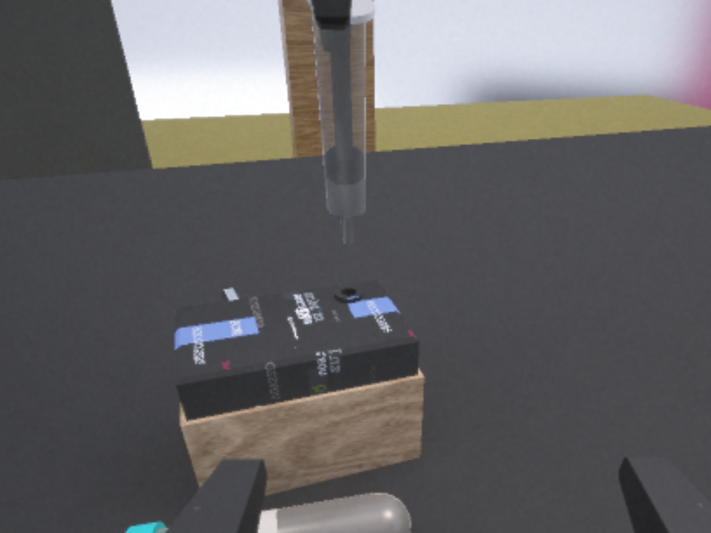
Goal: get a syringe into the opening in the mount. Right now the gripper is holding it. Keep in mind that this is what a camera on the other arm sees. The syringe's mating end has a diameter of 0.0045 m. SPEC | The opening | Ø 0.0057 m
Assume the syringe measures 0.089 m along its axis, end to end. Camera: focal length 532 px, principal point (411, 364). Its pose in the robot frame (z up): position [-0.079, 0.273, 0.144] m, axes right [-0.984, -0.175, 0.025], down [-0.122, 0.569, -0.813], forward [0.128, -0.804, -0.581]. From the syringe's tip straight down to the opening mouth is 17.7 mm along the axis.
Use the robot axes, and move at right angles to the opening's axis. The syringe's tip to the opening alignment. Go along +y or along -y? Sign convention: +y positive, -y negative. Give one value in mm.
3.4

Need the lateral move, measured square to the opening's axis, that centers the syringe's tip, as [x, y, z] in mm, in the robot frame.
[-0.4, 3.4, 0.0]

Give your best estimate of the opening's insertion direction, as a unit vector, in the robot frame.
[0.00, 0.00, -1.00]

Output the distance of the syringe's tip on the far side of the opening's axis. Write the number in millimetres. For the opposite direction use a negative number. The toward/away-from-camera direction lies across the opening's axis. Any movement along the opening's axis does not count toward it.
3.4

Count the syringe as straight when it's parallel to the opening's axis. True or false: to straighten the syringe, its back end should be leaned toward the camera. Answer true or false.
false

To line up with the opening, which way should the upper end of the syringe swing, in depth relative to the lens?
Away from the lens
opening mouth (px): (348, 291)
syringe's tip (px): (348, 241)
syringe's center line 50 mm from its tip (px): (342, 95)
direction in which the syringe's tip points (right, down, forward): [-0.06, 0.59, 0.80]
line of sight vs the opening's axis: 62 deg
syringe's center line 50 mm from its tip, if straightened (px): (340, 76)
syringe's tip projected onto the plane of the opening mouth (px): (350, 287)
